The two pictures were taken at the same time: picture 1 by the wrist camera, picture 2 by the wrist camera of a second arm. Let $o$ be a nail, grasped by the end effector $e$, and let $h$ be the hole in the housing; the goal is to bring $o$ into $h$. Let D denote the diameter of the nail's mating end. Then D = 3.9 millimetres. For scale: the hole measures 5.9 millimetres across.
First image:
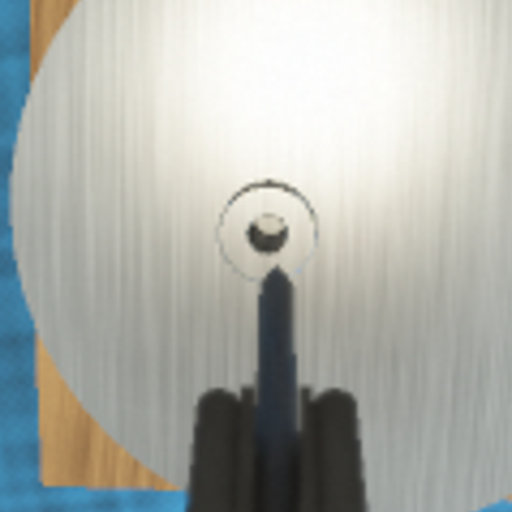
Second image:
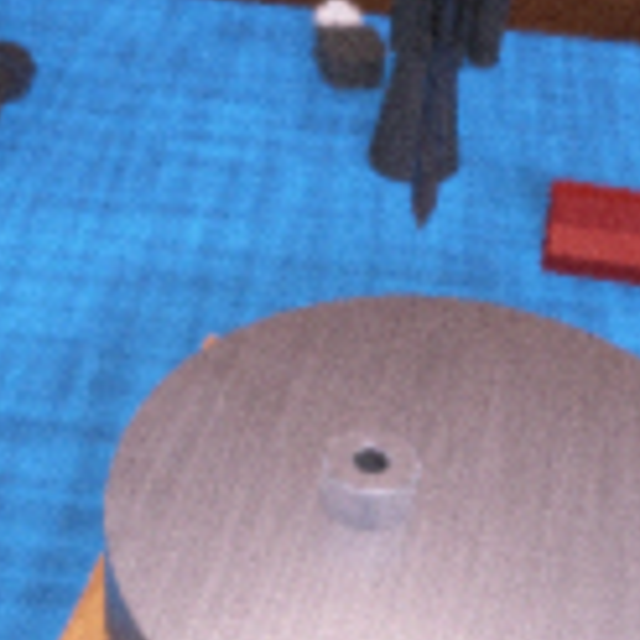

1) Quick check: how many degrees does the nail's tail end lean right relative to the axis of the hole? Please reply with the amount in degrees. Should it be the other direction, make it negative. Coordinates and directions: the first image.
1
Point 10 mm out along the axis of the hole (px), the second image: (377, 412)
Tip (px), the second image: (419, 229)
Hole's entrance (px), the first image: (267, 234)
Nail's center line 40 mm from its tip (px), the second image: (447, 28)
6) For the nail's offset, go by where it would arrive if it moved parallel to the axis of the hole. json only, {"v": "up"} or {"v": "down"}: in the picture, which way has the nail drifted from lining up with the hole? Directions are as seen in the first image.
{"v": "up"}
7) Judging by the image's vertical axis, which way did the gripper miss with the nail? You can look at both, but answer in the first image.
Up
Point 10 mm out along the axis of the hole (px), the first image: (265, 243)
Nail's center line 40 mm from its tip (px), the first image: (276, 461)
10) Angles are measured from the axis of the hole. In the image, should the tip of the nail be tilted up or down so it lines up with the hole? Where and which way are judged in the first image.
down
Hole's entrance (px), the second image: (371, 459)
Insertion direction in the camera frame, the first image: [0.02, -0.36, 0.93]
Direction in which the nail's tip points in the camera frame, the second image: [-0.05, 0.64, 0.76]
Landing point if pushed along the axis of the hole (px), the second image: (389, 452)
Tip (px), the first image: (276, 267)
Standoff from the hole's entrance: 44.2 mm
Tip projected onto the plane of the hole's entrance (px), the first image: (283, 219)
